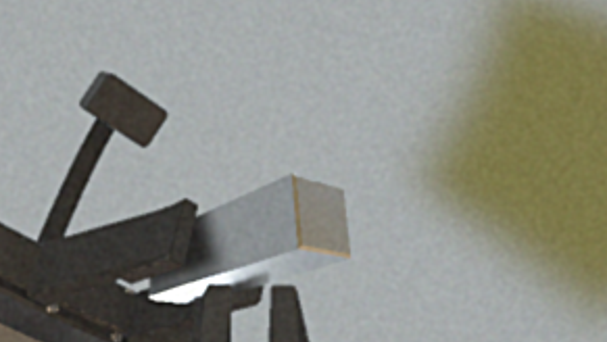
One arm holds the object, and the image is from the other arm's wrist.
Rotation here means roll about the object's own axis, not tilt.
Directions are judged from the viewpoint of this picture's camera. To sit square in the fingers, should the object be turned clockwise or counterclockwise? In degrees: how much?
18° clockwise
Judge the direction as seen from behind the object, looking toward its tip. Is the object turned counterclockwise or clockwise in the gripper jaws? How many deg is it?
18° clockwise
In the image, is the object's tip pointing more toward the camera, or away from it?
Toward
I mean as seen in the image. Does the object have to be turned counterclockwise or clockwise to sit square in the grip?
Clockwise
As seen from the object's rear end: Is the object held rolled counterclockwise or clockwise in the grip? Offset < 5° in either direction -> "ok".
Clockwise
